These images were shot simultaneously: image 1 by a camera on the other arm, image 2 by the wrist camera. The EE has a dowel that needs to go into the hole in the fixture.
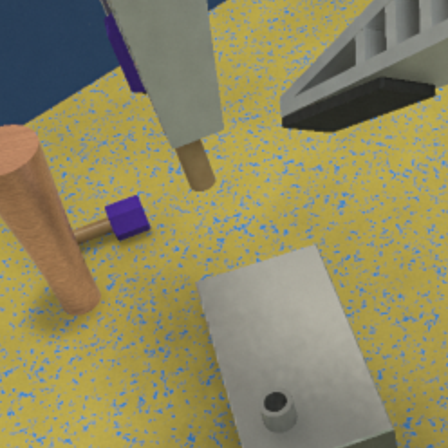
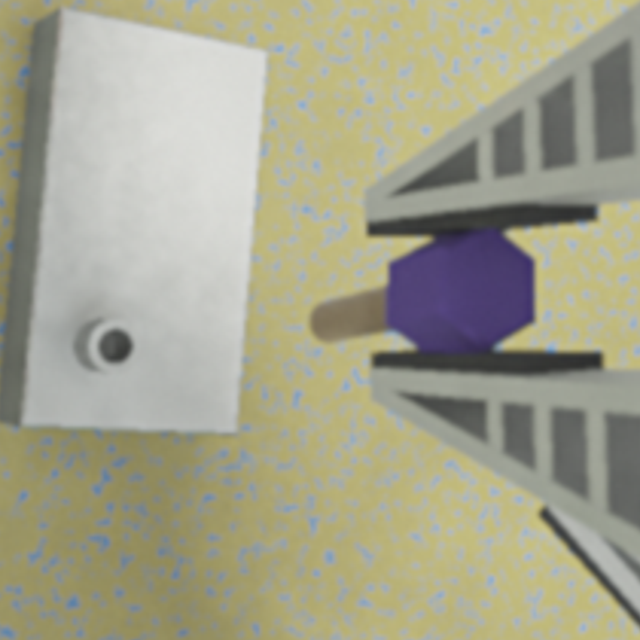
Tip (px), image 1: [203, 184]
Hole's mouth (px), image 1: [275, 401]
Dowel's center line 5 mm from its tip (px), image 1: [194, 161]
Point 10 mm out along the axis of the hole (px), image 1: [267, 377]
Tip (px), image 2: [327, 322]
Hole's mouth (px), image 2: [115, 346]
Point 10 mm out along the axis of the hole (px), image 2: [140, 347]
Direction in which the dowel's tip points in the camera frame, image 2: [-0.52, 0.13, 0.84]
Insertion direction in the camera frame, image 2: [-0.56, 0.03, 0.83]
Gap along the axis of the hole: 65.3 mm
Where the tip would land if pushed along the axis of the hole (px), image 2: [116, 322]
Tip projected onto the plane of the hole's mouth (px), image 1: [270, 390]
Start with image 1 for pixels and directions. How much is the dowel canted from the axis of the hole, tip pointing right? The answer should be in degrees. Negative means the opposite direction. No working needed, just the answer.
3
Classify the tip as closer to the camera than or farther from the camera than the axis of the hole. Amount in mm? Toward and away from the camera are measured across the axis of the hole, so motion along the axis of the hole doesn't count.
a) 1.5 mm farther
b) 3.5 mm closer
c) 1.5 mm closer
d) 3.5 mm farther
d
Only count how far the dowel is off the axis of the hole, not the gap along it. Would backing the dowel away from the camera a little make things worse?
Yes
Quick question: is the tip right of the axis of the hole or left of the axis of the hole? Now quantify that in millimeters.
Left, 0.2 mm
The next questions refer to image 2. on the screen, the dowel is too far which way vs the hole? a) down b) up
b
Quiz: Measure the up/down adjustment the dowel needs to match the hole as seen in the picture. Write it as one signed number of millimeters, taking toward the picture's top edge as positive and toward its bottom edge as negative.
-3.5 mm
